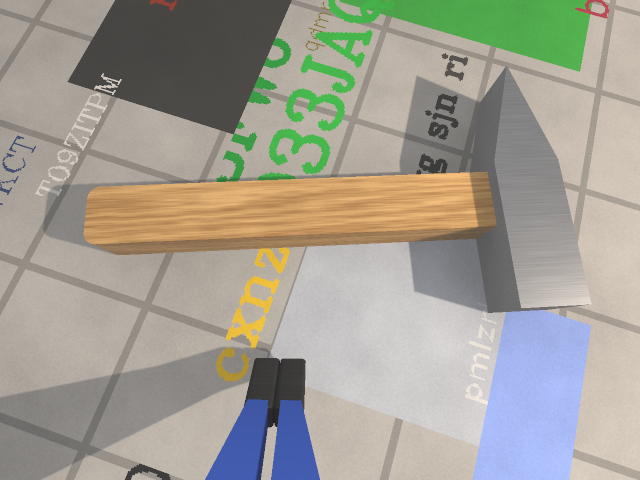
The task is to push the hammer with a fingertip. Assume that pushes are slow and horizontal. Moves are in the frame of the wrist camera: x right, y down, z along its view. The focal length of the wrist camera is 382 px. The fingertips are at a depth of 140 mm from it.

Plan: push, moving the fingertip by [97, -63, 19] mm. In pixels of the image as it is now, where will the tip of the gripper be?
[518, 200]

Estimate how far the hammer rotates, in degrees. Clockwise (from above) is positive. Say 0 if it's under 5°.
0
